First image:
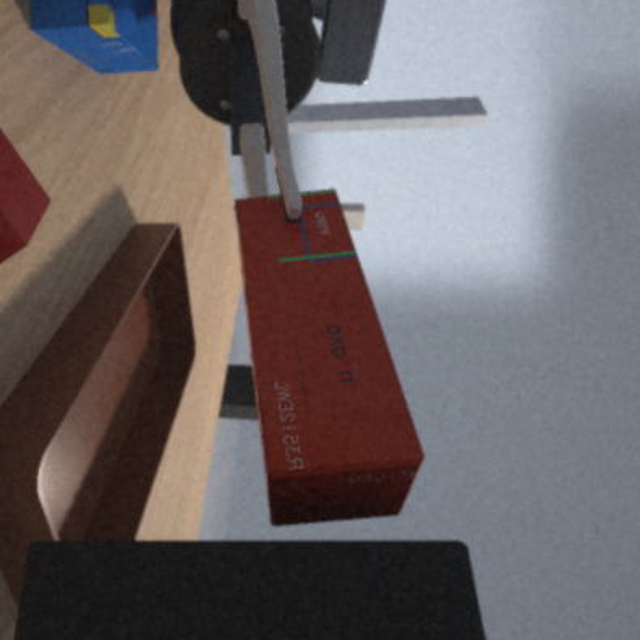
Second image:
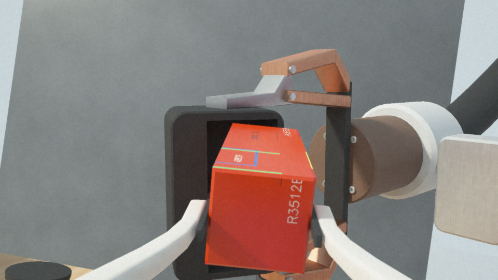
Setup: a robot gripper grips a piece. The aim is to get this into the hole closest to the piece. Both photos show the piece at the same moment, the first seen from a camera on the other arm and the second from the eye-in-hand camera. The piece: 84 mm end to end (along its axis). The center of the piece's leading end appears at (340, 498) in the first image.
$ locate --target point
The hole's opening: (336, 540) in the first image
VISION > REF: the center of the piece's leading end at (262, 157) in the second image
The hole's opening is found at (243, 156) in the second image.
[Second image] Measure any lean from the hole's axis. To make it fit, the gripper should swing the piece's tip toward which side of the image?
Left
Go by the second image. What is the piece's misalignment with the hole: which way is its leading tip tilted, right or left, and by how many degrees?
Right, 16 degrees
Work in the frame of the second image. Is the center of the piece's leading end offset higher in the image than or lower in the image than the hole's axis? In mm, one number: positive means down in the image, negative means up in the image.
-0.3
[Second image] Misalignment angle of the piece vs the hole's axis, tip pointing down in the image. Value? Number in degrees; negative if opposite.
-3
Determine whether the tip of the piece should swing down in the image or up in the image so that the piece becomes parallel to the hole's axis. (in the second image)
down
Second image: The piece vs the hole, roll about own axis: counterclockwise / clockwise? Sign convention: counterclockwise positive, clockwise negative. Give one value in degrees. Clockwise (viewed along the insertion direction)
-5
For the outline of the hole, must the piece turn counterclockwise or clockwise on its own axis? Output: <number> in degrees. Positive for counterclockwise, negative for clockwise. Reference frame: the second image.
5
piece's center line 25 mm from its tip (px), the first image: (318, 392)
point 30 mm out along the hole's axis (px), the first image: (323, 399)
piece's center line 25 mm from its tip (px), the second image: (261, 171)
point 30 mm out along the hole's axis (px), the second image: (259, 167)
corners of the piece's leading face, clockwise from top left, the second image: (234, 124), (295, 130), (288, 189), (229, 183)
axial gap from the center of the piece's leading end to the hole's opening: 7.8 mm
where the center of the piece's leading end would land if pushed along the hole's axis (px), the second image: (257, 154)
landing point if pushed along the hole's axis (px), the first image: (345, 540)
